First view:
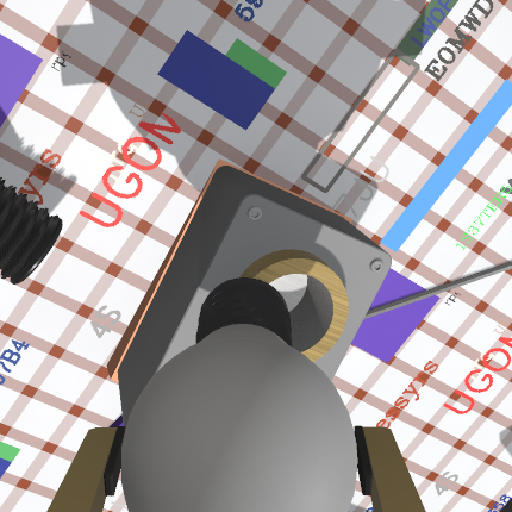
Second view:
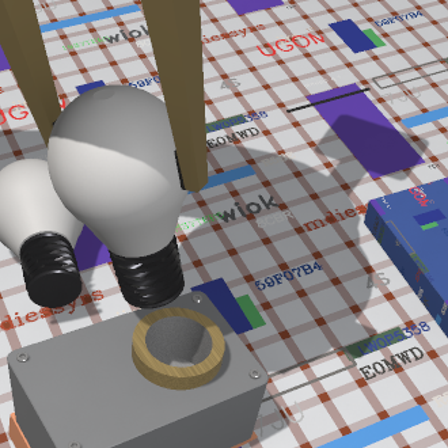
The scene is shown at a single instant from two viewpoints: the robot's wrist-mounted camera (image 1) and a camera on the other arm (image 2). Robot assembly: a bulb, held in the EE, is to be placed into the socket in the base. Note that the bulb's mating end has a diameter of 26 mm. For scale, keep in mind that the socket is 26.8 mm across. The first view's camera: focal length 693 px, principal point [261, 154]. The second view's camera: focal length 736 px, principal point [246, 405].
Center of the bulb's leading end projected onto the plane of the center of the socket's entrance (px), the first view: [235, 298]
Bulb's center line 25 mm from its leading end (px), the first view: [243, 367]

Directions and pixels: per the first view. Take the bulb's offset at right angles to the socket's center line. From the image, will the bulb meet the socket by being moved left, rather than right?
No

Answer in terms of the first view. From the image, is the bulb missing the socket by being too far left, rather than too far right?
Yes

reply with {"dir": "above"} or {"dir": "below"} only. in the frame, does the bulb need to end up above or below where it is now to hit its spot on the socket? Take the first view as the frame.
{"dir": "below"}

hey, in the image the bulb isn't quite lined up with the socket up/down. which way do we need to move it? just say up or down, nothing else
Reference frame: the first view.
down
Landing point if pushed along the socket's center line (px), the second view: [151, 309]
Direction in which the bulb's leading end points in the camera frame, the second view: [0.10, 0.64, 0.76]

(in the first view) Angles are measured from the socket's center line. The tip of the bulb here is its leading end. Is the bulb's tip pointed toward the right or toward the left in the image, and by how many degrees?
Toward the right, 14°
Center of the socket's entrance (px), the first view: [292, 314]

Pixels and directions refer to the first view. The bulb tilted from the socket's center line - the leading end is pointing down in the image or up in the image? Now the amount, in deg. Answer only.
5° up
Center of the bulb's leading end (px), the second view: [153, 288]
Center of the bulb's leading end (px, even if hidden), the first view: [244, 316]
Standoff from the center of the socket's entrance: 0.0122 m
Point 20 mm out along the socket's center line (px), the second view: [183, 305]
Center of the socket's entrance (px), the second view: [179, 341]
